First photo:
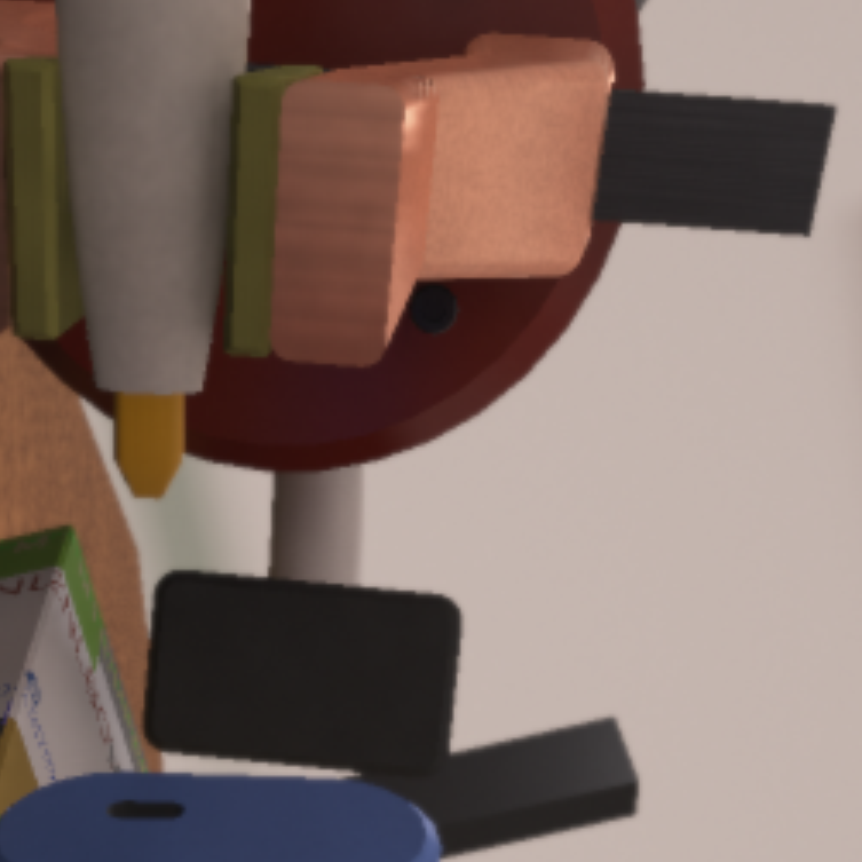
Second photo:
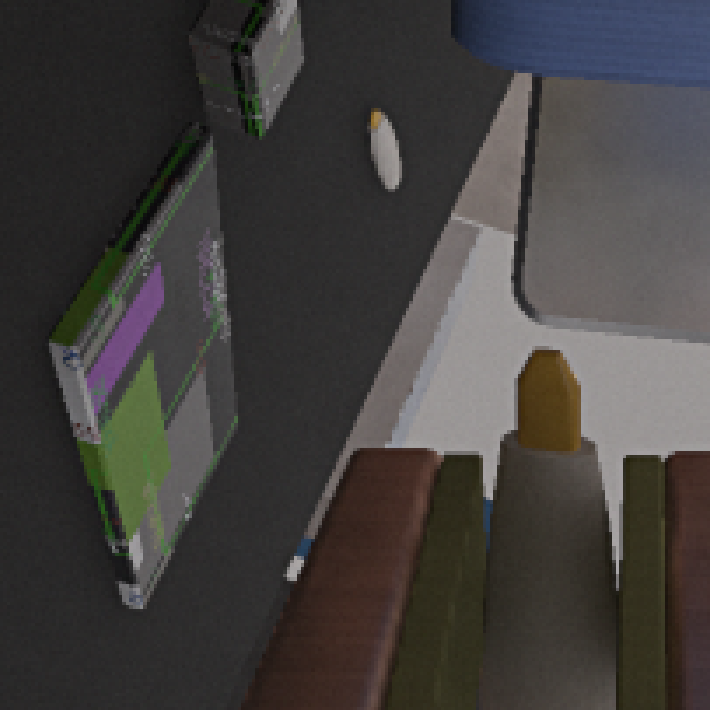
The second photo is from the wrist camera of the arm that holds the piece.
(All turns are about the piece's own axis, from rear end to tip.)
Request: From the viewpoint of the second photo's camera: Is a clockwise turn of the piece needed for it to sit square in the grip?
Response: no

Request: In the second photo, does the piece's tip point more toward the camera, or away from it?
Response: toward
